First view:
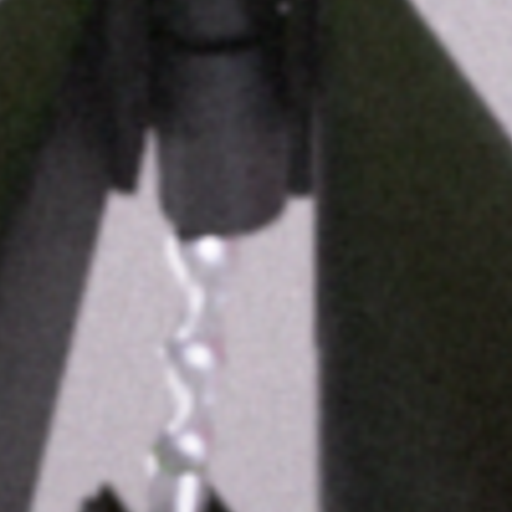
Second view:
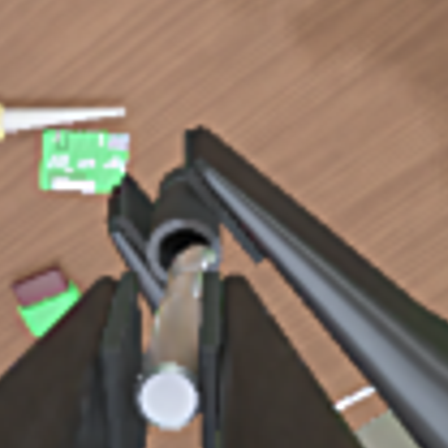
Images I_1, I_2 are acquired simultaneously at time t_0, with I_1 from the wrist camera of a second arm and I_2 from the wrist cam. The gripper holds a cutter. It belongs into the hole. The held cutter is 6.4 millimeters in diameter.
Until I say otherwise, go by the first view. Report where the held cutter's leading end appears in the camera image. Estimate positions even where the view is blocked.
(206, 228)
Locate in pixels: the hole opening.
(223, 198)
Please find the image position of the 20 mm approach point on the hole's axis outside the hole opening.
(230, 364)
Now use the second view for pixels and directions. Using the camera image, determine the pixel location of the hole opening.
(184, 253)
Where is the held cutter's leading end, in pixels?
(195, 259)
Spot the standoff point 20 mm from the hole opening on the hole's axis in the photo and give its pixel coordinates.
(178, 311)
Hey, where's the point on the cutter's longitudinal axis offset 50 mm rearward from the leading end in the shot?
(177, 349)
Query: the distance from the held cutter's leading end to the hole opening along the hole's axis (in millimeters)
2.6 mm
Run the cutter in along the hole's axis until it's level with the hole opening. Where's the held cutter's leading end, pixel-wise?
(196, 252)
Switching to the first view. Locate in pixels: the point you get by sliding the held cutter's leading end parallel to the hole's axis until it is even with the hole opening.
(204, 204)
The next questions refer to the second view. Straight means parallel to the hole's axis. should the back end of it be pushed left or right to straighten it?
right
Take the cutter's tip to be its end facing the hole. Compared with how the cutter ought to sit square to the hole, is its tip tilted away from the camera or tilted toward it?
Away from the camera
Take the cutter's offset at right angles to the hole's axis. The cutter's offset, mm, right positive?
1.7 mm
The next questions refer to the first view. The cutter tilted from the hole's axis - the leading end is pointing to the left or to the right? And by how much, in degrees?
right, 6.0°
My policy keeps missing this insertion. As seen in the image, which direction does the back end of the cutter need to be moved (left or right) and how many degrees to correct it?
Right, 6.0 degrees
